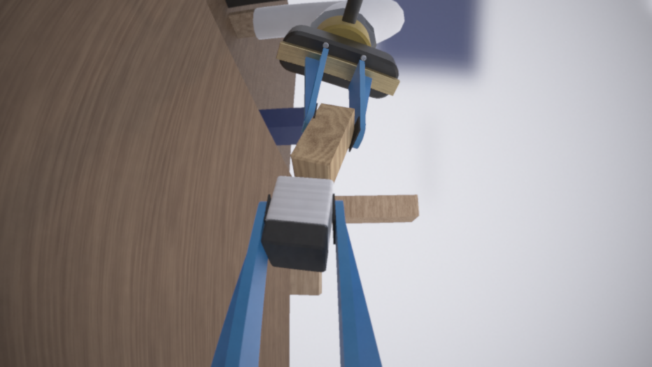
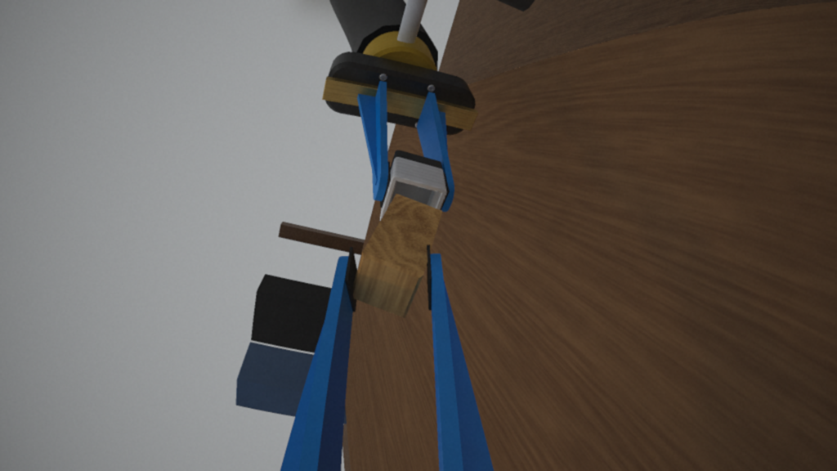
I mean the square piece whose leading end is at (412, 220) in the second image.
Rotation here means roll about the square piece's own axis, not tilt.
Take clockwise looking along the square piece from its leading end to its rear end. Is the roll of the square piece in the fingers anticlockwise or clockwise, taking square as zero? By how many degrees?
19° anticlockwise
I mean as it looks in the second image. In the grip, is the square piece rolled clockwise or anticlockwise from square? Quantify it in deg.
19° clockwise
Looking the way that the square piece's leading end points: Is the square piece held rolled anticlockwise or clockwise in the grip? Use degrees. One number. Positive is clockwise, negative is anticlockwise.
+19
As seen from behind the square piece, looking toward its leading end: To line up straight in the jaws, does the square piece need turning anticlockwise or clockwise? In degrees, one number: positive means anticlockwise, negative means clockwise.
+19
